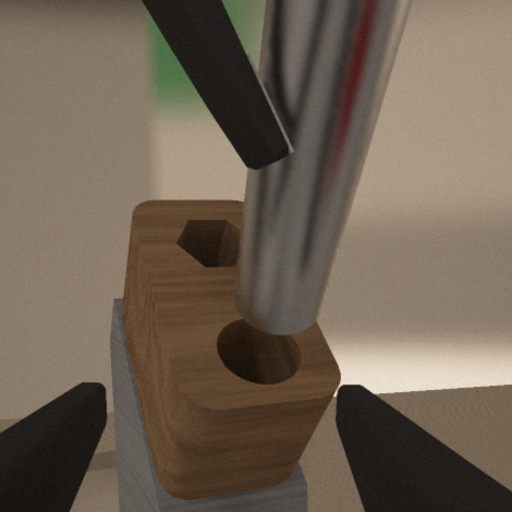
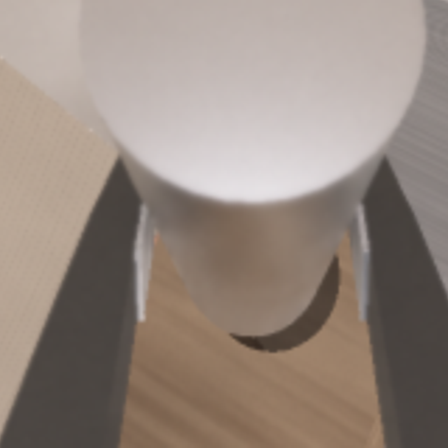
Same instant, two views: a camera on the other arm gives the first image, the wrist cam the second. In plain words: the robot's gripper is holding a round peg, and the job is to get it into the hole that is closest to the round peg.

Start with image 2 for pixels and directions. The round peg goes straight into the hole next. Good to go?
No. Tilt the round peg's tail end 10° left, pivoting on its tip. Then push it straight in.
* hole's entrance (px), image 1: (259, 350)
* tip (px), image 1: (277, 299)
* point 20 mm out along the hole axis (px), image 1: (277, 298)
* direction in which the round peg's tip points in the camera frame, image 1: [-0.08, 0.60, 0.80]
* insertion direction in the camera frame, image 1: [-0.21, 0.67, 0.71]
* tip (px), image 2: (251, 256)
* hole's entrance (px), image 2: (271, 274)
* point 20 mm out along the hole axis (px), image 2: (251, 257)
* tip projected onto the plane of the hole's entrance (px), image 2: (271, 273)
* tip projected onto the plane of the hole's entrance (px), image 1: (259, 350)
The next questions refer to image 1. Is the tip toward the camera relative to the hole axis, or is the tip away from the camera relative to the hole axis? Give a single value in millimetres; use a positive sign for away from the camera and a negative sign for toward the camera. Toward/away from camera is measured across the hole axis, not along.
-0.1
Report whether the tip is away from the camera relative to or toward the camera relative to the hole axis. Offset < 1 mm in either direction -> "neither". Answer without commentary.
neither
